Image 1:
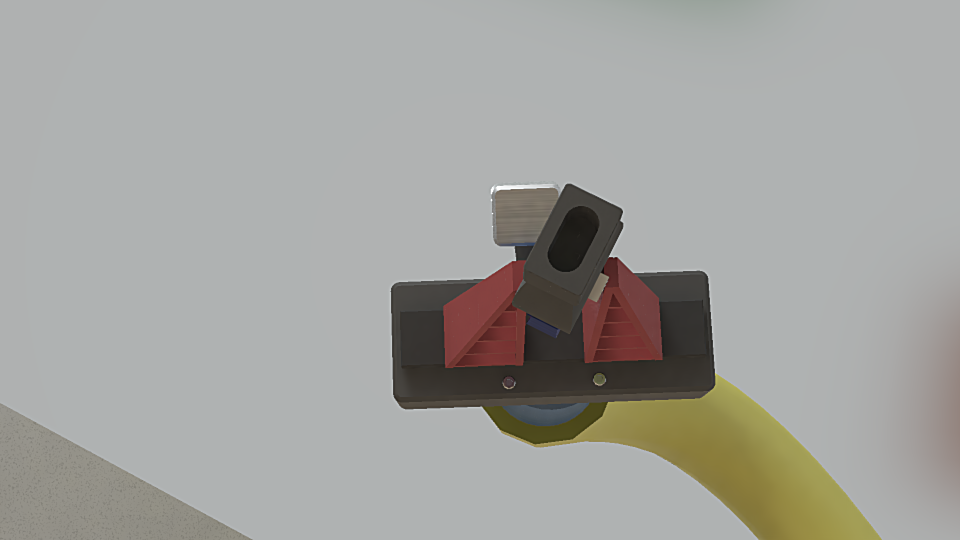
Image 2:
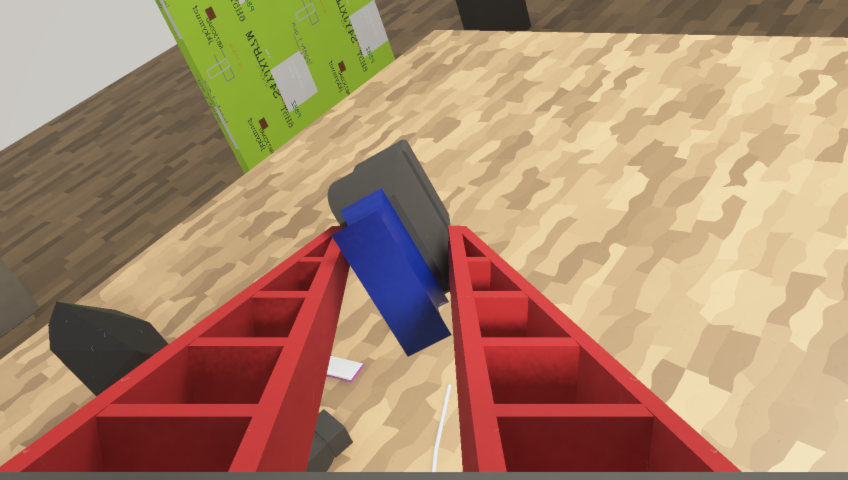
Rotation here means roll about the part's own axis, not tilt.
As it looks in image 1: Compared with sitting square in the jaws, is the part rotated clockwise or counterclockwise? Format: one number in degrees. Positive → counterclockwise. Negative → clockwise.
-29
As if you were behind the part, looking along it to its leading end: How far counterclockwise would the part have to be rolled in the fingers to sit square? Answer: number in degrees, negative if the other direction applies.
-29
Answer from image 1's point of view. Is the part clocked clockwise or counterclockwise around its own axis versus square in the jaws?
Clockwise
